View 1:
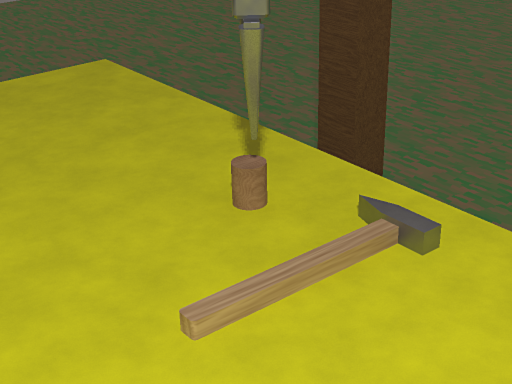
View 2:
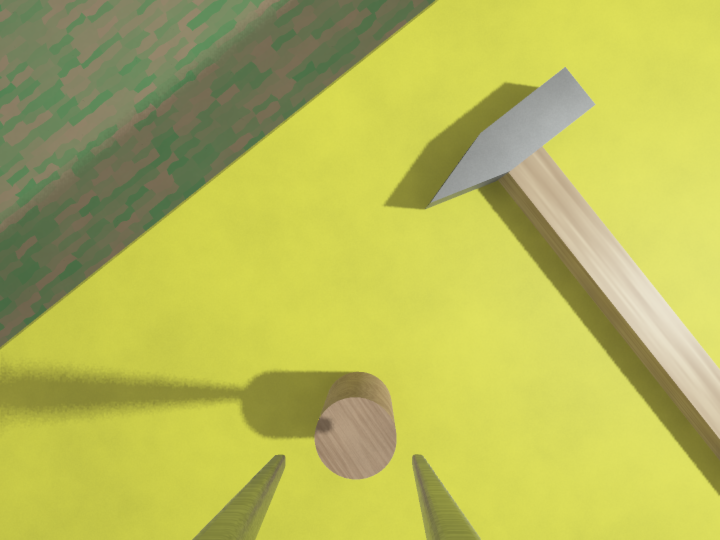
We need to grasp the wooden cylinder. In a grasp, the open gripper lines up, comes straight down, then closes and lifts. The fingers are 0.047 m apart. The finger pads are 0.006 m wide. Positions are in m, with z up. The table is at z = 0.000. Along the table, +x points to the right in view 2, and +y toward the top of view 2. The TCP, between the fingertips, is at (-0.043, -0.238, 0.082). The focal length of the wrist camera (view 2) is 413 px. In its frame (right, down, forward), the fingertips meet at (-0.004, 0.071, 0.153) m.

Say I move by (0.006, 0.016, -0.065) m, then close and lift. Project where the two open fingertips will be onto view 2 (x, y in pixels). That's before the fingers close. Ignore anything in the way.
(323, 374) and (412, 373)

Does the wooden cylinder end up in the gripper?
No
